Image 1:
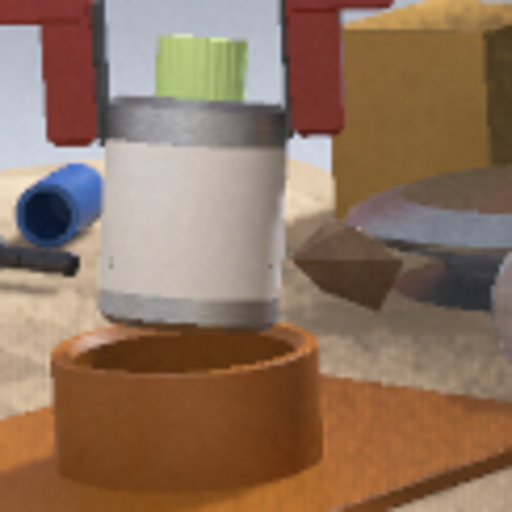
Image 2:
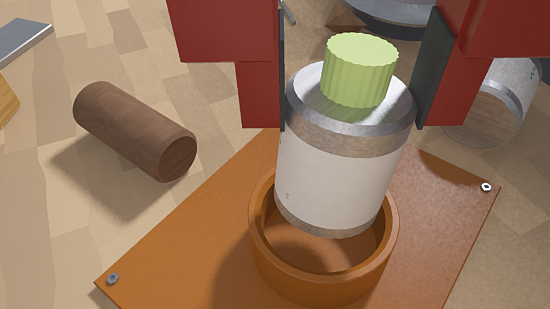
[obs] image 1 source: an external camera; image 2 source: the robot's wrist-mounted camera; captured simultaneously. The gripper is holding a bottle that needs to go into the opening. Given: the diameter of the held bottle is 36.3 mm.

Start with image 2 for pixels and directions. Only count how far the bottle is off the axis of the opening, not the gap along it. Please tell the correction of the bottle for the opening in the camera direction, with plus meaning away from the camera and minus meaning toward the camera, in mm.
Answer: -2.2 mm

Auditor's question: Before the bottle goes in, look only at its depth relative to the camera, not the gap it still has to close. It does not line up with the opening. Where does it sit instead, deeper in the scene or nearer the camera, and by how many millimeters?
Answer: Deeper in the scene, 2.2 mm

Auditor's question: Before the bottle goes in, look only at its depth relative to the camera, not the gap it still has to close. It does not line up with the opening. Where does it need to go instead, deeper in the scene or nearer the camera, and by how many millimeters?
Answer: Nearer the camera, 2.2 mm

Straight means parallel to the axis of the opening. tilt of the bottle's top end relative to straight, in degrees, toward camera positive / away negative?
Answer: -7.7°

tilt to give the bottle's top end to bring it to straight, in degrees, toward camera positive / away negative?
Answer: +7.7°

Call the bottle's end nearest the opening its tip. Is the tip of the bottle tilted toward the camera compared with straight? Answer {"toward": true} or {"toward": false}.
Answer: {"toward": true}

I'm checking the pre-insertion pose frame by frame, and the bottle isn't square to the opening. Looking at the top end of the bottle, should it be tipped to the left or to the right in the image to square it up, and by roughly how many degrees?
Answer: To the left, about 4.3°

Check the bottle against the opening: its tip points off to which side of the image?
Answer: Left
